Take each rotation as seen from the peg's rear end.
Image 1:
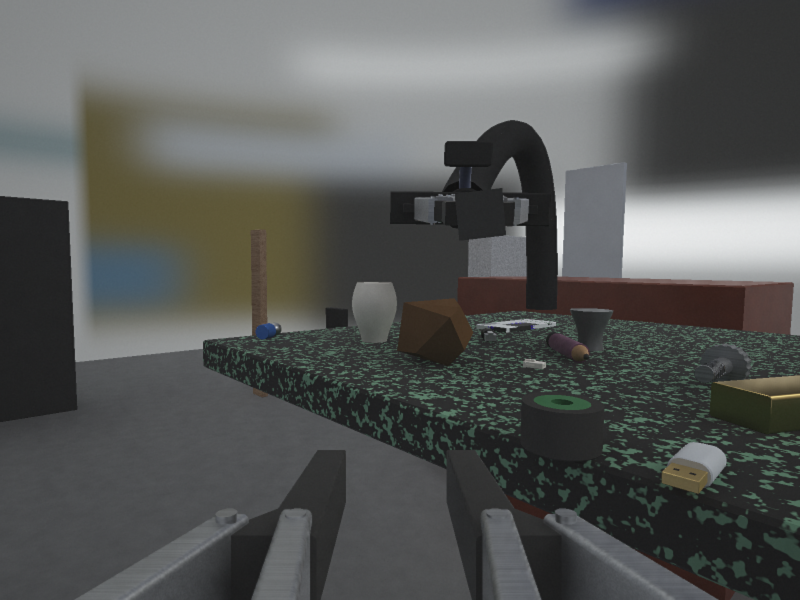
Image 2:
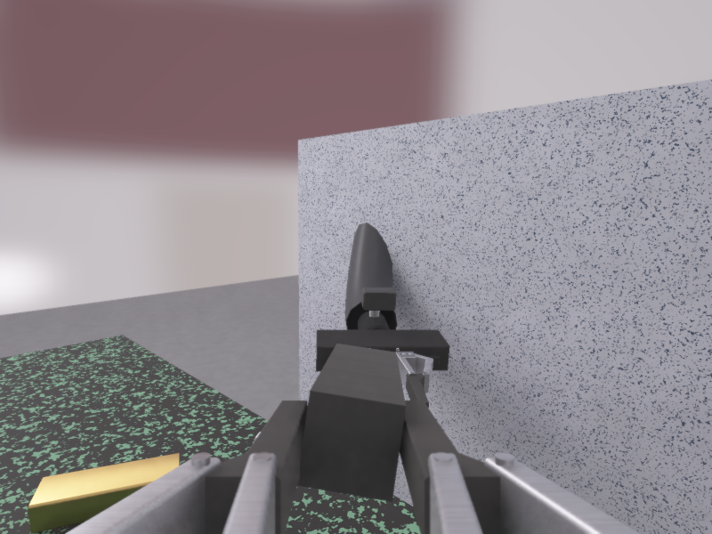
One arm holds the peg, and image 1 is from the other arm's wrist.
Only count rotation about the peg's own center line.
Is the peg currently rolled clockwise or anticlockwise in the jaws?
clockwise
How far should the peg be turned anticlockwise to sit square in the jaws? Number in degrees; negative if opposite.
8
